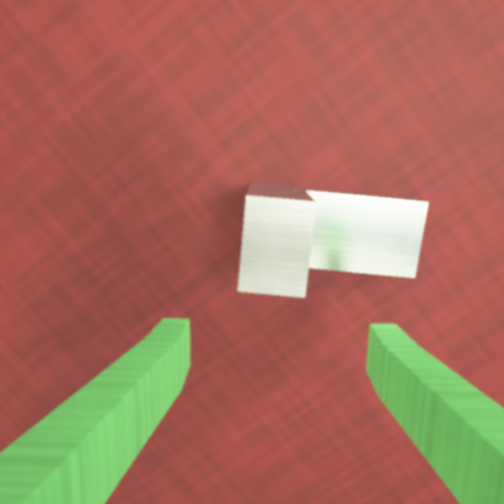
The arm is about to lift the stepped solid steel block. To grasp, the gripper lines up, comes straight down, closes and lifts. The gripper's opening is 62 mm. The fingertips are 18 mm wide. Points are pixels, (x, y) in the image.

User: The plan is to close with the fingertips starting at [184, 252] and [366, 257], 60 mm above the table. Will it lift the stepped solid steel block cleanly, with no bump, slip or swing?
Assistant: No.
